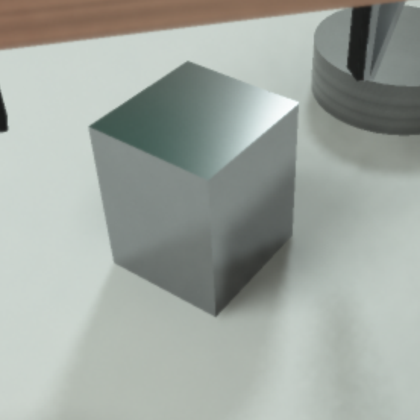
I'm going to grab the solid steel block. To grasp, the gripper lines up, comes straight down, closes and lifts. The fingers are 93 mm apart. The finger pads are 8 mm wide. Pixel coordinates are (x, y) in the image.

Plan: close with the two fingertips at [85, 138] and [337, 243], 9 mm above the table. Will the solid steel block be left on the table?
No
